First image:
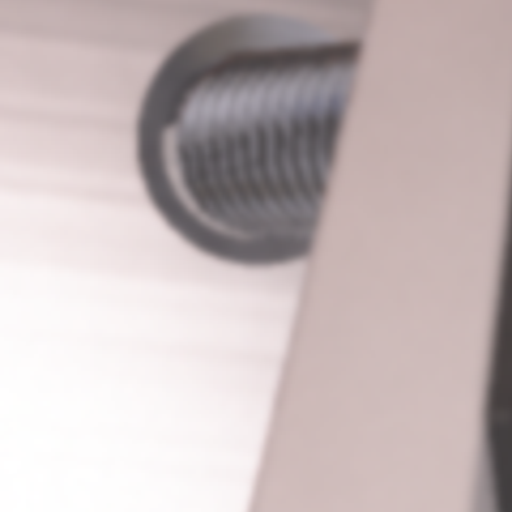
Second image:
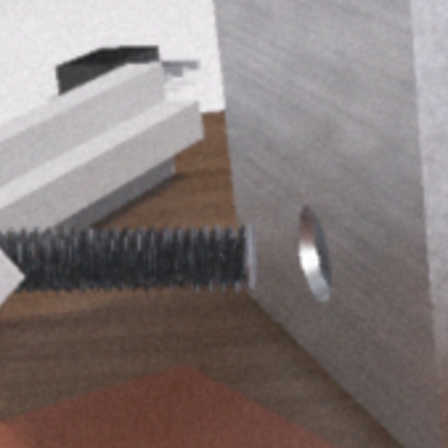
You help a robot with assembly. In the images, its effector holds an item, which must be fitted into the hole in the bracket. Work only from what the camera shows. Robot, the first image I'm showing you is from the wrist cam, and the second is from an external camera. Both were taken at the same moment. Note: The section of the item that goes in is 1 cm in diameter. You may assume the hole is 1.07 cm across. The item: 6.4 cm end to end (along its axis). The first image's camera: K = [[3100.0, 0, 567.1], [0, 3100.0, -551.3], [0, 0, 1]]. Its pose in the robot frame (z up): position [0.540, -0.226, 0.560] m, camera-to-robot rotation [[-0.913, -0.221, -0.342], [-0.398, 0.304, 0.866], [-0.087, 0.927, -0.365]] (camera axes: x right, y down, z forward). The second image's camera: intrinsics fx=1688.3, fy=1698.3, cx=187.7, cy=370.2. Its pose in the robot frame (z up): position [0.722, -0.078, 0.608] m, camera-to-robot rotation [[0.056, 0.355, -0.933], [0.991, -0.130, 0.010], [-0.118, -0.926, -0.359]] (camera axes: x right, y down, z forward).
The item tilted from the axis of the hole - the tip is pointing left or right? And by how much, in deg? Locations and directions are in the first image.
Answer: left, 19°

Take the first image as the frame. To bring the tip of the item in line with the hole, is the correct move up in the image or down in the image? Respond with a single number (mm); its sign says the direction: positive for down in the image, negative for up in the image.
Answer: -2

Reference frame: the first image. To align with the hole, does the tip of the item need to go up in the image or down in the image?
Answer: up

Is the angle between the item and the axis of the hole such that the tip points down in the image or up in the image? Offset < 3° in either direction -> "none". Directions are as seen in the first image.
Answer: up

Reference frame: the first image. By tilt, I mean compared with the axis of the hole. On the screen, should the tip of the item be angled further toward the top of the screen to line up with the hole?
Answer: No
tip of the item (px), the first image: (254, 142)
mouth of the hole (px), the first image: (261, 138)
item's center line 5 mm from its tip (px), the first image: (295, 141)
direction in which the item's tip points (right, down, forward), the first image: [-0.52, 0.20, 0.83]
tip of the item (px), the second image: (253, 257)
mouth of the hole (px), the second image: (314, 254)
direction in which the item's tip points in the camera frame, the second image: [1.00, -0.01, -0.10]
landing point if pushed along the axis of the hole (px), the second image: (316, 245)
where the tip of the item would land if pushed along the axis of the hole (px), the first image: (234, 165)

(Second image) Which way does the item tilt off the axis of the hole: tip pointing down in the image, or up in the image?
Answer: down

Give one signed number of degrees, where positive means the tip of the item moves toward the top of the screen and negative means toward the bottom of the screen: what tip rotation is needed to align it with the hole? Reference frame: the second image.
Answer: 10

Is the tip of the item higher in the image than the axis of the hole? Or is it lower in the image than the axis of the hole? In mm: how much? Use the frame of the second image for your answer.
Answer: higher, 1 mm

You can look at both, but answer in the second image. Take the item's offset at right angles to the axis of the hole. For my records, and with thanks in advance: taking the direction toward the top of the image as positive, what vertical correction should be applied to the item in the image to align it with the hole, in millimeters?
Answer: -1 mm

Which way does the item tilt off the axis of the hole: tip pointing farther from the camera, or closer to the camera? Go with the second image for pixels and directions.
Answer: closer

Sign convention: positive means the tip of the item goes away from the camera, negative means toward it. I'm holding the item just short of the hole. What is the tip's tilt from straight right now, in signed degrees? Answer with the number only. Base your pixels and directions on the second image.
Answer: -18
